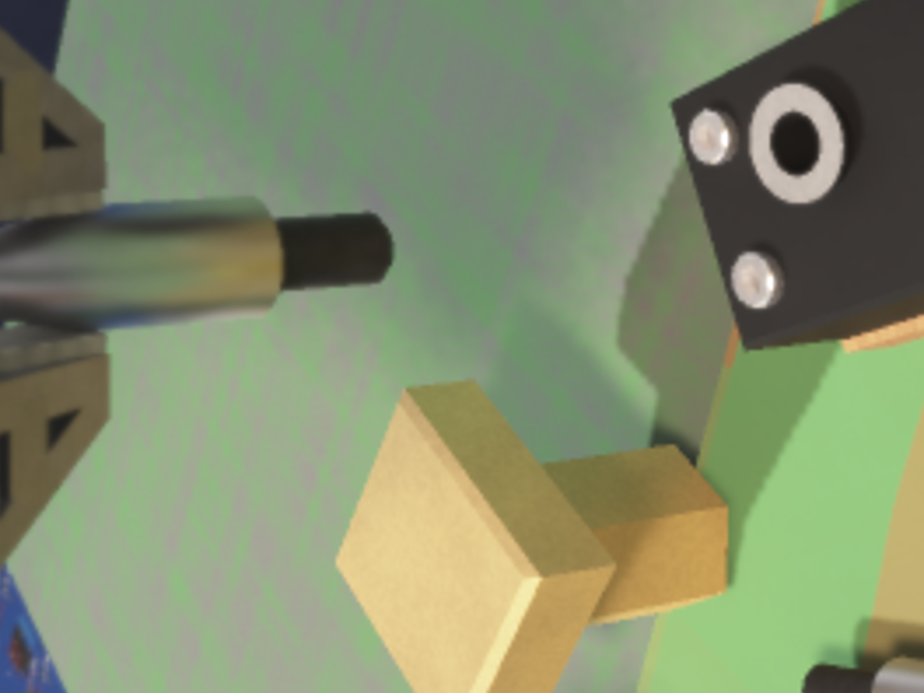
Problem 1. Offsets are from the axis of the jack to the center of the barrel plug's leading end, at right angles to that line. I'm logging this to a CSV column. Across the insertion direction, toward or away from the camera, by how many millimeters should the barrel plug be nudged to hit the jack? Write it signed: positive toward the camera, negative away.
-1

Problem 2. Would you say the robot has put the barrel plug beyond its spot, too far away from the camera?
No

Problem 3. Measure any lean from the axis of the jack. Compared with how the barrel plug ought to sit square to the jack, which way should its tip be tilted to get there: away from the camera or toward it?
Away from the camera

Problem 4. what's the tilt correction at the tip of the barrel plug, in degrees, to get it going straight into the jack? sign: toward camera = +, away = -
-2.3°

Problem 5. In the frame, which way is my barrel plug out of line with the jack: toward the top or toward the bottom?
bottom

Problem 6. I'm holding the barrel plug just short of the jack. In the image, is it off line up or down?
down

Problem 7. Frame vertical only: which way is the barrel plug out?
Toward the bottom
